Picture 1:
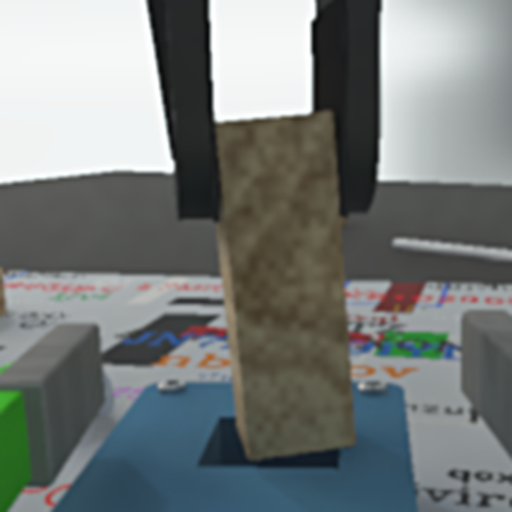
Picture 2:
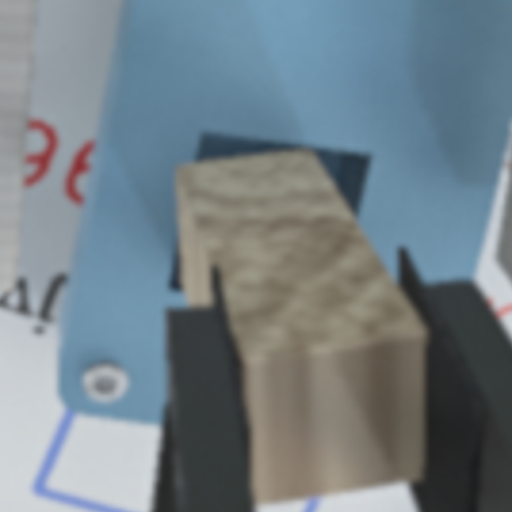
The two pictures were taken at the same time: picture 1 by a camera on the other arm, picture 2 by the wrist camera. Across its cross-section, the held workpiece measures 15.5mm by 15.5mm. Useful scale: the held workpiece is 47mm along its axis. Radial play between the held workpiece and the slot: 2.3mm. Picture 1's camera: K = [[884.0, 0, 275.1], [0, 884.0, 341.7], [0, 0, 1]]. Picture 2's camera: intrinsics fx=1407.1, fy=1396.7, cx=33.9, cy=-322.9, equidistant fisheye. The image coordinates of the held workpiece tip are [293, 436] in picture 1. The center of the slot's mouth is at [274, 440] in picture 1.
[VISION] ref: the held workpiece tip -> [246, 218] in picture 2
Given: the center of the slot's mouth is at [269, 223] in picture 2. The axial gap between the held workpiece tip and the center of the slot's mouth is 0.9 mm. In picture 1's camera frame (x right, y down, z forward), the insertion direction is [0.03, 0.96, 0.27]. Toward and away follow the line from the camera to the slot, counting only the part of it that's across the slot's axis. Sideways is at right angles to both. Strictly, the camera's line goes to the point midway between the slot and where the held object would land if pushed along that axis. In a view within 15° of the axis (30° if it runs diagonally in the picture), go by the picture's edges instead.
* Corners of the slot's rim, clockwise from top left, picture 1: [219, 416], [342, 417], [338, 468], [196, 466]
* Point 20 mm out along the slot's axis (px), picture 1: [270, 312]
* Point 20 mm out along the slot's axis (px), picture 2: [295, 289]
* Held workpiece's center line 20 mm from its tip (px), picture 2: [279, 292]
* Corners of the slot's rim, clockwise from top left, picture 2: [201, 130], [372, 154], [334, 311], [166, 290]
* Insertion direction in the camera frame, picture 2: [0.03, 0.04, 1.00]
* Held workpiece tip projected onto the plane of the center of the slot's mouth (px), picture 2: [245, 215]
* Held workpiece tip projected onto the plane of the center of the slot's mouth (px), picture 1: [294, 442]
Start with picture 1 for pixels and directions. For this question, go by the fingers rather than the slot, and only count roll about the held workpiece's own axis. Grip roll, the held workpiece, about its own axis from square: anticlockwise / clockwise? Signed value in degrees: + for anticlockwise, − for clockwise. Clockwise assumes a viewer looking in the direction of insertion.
1
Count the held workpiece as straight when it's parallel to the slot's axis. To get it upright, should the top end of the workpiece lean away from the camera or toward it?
toward
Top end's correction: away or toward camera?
toward
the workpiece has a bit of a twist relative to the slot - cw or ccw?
ccw
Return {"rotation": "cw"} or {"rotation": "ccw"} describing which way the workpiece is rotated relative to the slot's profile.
{"rotation": "ccw"}
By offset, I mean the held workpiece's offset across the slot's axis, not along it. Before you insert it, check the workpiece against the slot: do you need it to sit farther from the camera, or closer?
Farther
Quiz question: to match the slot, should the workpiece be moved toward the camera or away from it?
Away from it
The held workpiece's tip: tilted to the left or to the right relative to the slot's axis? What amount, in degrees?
3° right
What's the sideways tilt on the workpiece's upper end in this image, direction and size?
Left, 3°
